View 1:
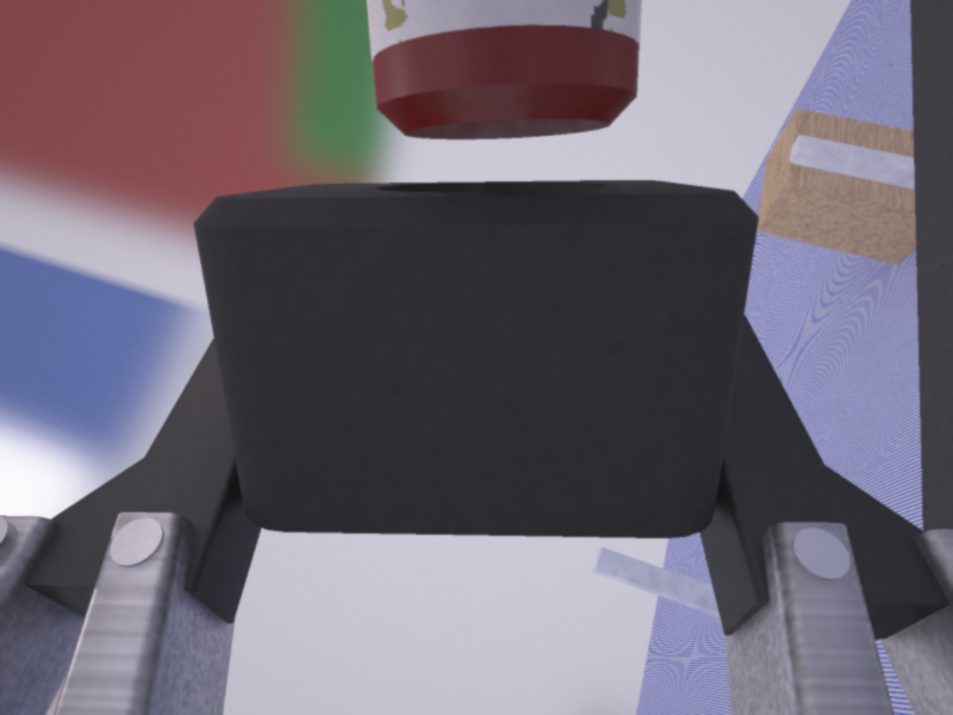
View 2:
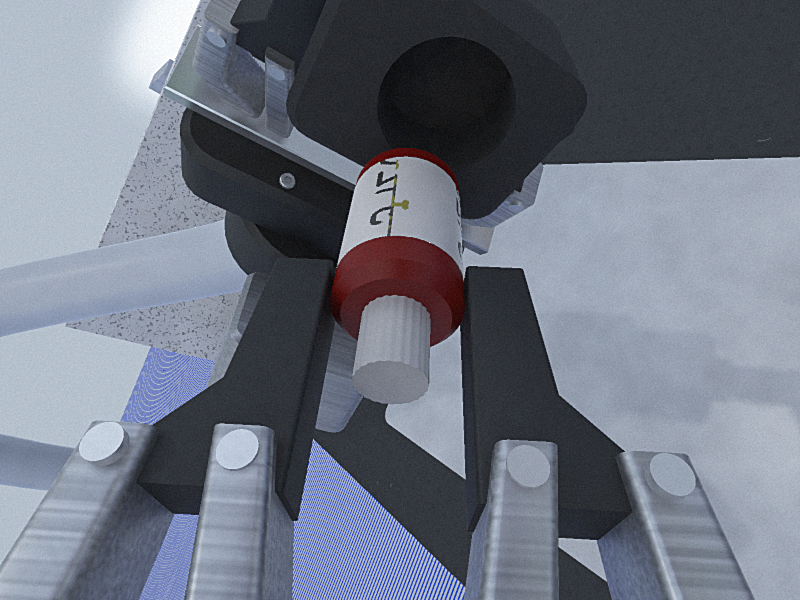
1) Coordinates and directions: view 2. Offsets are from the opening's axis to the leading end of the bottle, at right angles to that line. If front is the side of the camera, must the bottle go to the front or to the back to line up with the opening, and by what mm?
To the front, 14.8 mm.
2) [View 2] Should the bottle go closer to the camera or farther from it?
Closer
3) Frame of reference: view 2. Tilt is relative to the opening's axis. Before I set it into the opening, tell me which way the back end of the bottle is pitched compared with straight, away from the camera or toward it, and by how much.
Toward the camera by 3°
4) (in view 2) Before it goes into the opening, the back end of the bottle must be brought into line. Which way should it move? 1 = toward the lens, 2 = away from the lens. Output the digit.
2
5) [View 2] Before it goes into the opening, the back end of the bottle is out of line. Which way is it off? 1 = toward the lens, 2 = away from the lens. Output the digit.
1
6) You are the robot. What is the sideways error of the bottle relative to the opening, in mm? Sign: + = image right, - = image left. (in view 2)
-7.1 mm
